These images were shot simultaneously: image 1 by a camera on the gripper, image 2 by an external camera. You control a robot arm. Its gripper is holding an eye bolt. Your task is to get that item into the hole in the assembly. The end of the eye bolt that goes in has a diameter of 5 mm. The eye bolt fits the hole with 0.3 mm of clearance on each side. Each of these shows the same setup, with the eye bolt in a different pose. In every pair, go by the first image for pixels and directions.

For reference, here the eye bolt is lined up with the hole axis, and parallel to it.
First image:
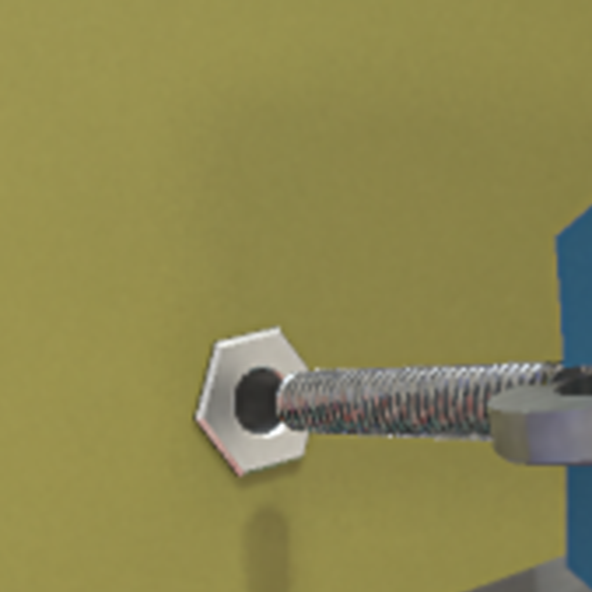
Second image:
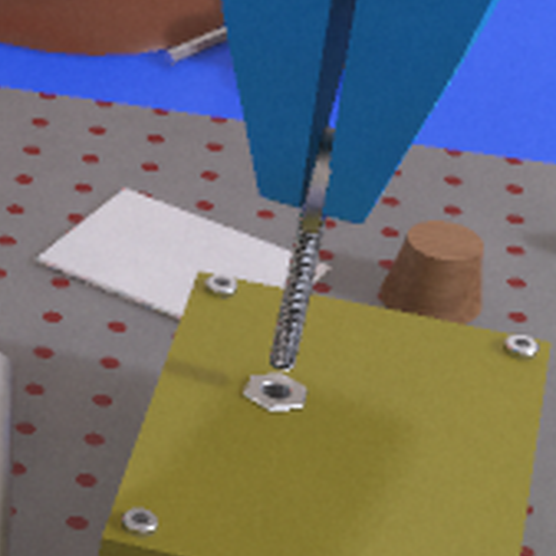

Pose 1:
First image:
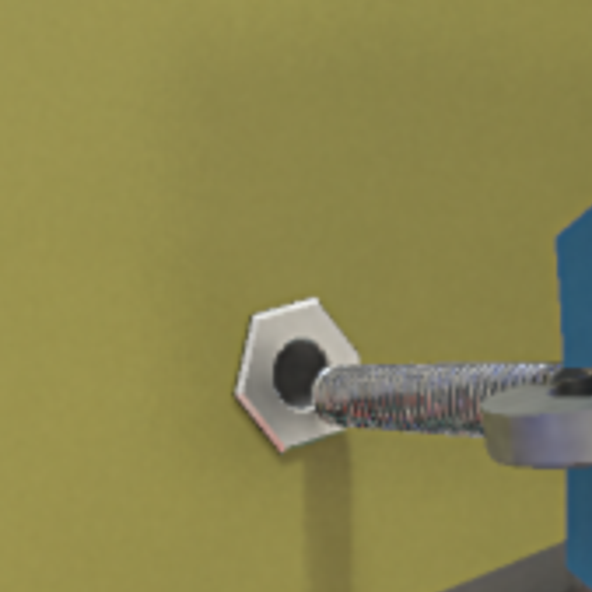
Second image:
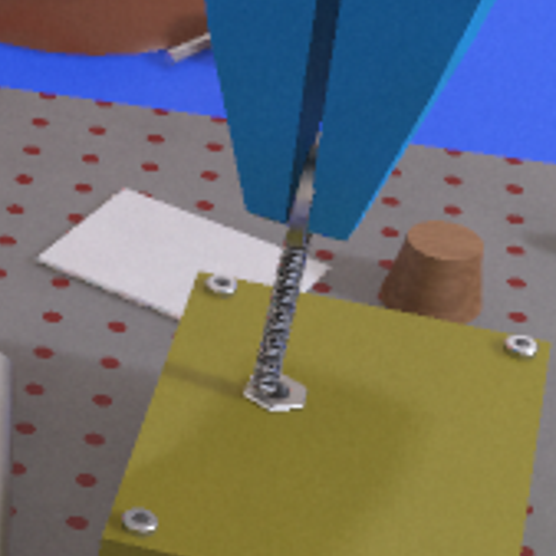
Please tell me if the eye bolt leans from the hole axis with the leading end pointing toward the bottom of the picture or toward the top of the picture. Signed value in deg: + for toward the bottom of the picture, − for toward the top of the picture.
-1

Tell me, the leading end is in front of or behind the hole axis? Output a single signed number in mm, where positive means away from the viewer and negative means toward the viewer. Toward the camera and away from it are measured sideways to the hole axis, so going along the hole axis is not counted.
2.4
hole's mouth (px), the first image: (302, 374)

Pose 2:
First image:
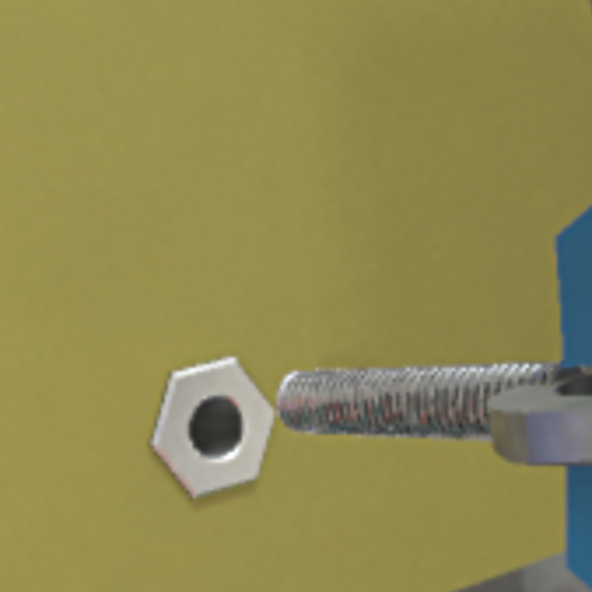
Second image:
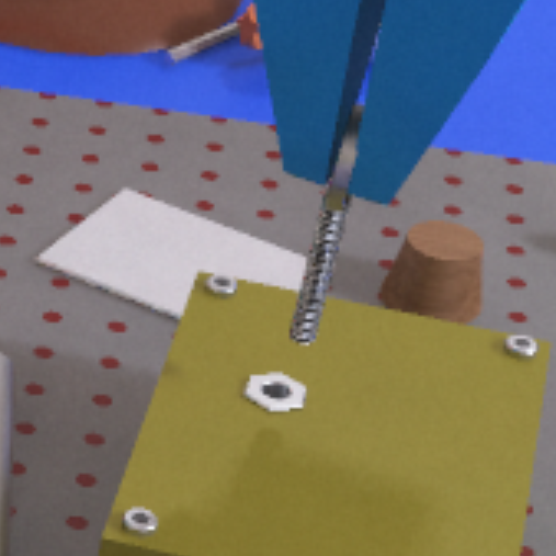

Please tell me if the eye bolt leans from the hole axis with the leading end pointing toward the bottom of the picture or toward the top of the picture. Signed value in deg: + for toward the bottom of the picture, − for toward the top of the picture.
3

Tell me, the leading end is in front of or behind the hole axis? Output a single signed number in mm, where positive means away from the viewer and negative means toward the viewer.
0.6
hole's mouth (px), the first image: (217, 427)

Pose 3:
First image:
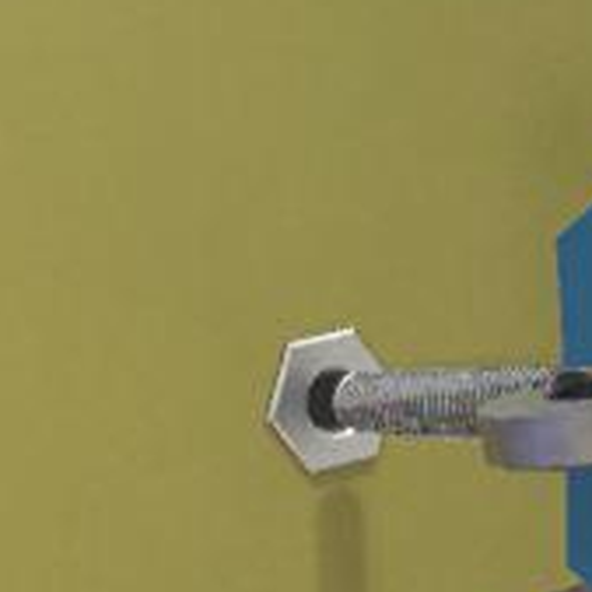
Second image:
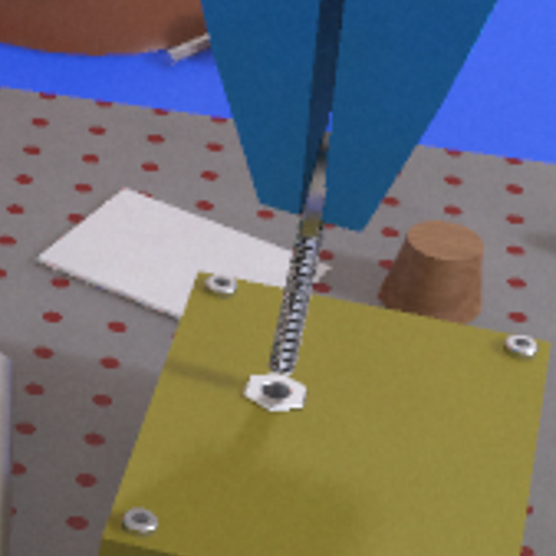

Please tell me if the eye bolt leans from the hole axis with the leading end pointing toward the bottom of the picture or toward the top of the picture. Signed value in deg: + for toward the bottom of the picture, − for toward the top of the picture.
0

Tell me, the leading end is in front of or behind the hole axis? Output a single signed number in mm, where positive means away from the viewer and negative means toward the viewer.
-0.1
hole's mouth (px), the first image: (335, 401)
